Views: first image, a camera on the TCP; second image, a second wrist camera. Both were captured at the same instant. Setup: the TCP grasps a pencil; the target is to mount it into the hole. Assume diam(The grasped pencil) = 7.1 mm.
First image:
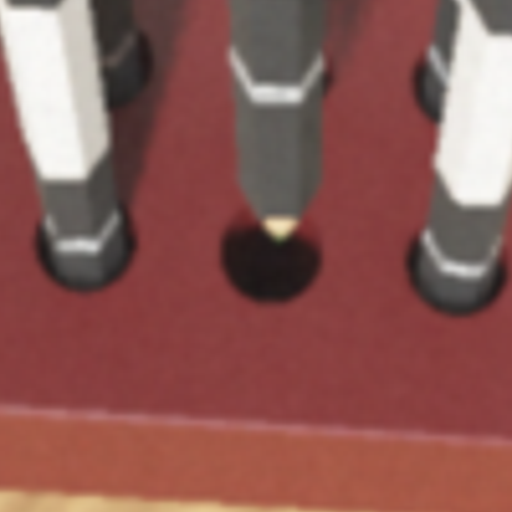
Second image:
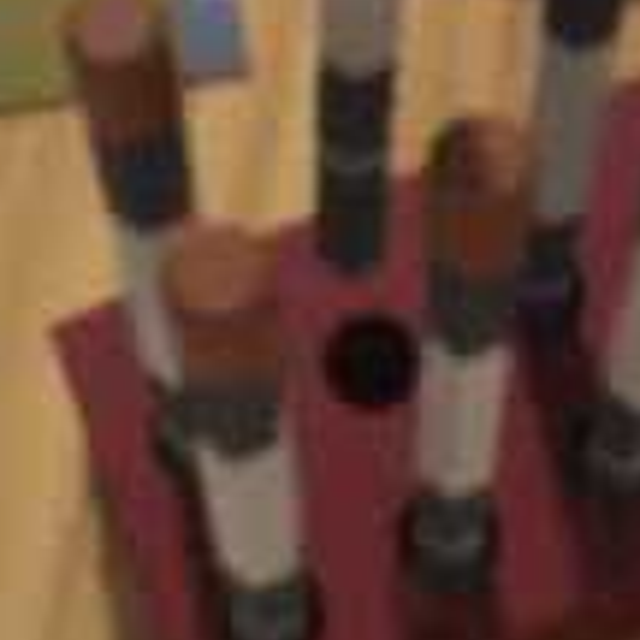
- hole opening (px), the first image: (271, 252)
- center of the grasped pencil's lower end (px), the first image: (280, 233)
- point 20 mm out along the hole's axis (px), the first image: (272, 185)
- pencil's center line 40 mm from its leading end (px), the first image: (277, 61)
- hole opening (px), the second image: (371, 361)
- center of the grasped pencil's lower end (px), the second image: (348, 283)
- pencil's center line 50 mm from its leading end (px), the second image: (357, 86)
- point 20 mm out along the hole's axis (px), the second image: (371, 296)
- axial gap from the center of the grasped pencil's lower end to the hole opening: 16.4 mm
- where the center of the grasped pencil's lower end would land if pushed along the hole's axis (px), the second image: (350, 336)
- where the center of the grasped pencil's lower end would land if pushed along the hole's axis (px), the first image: (279, 285)
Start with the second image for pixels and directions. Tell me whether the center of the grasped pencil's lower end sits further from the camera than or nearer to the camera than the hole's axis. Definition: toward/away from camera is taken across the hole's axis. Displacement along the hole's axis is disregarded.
further
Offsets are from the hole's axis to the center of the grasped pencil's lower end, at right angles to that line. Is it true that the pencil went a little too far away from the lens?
Yes
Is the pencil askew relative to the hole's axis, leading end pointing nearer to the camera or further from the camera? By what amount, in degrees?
further, 1°
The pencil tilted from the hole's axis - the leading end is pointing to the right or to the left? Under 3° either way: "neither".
neither
